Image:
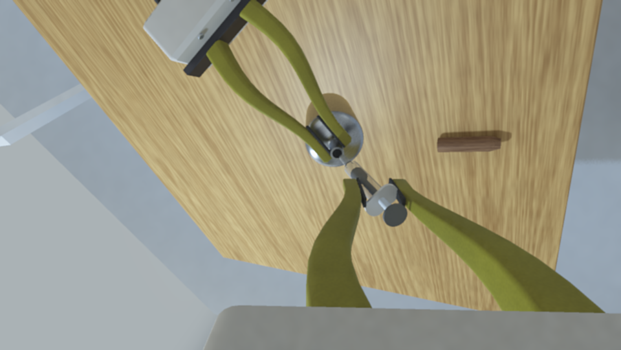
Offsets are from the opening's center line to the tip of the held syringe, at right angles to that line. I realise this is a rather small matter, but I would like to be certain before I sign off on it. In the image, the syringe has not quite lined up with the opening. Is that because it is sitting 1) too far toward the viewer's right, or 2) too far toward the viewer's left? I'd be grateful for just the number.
1

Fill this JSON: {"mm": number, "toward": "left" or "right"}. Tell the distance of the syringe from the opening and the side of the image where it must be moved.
{"mm": 2.8, "toward": "left"}

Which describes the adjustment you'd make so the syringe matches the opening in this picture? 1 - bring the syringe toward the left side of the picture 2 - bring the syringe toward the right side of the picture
1

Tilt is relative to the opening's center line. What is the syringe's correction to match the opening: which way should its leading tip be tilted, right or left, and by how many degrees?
Right, 12 degrees
